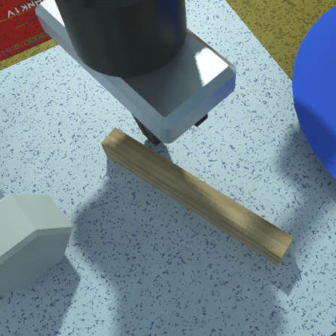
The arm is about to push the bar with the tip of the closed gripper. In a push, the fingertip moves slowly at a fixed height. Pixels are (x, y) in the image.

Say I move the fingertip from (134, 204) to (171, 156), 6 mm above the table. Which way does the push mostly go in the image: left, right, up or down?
up

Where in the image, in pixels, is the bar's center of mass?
(192, 193)

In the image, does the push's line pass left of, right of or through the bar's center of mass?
Left of it

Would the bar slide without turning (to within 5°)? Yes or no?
No
